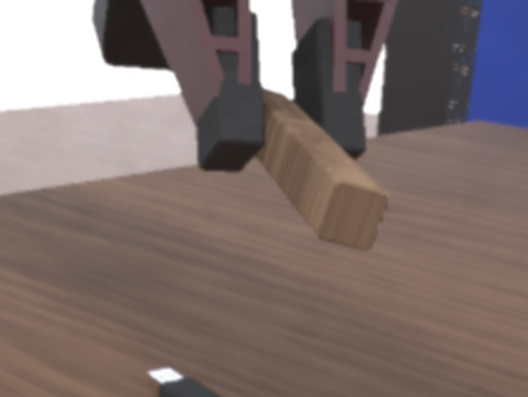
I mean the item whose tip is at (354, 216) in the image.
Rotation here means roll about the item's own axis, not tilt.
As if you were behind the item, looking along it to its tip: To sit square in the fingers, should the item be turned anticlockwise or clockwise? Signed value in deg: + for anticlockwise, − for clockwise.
-10
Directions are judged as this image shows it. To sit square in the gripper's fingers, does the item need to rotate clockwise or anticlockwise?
anticlockwise
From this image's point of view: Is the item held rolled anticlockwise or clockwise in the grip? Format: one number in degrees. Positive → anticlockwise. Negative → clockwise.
-10
